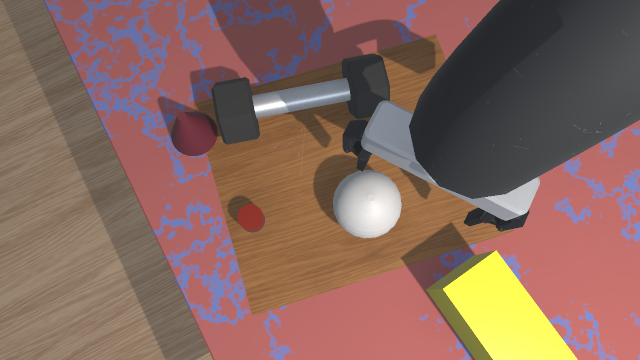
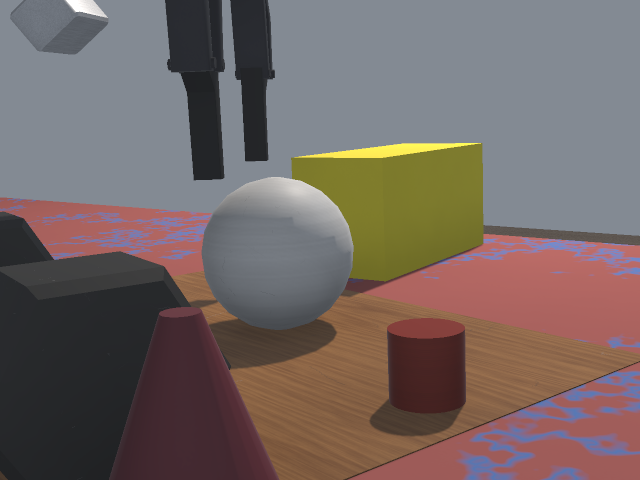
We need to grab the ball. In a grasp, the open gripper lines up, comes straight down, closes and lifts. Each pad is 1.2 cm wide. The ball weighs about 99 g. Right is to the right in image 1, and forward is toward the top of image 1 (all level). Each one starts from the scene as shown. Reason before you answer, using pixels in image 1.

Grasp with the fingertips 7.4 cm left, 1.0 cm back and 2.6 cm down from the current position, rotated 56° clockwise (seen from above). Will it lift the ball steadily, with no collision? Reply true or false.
Open fingertips: (328, 155) and (340, 260)
Their height above the table: 4.4 cm
Way in: clear.
The fingers overlap it by 1.0 cm from their tips.
They only catch its edge, so the first finger pushes it aside.
Answer: false

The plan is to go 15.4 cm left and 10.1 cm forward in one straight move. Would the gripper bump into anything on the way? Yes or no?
Path of the gripper's tip: (415, 191) to (253, 88)
Height above the table: 7.0 cm to 7.0 cm
Nothing is in the way.
Answer: No

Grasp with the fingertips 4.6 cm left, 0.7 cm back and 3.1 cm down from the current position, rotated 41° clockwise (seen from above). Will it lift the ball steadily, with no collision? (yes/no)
Open fingertips: (343, 157) and (383, 254)
Their height above the table: 3.9 cm
Way in: clear.
The fingers overlap it by 2.9 cm from their tips.
Width at the pads: 6.6 cm
Once gripped, the pads press on it about 10° from head-on.
Weight: about 99 g
Center of mass: (367, 203), 0.5 cm horizontally from the middle of where it's gripped
The pads can hold that.
Answer: yes

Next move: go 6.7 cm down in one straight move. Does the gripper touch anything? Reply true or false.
Path of the gripper's tip: (415, 191) to (402, 203)
Height above the table: 7.0 cm to 0.3 cm
After 1.5 cm, a finger hits the ball at (361, 174).
Answer: true
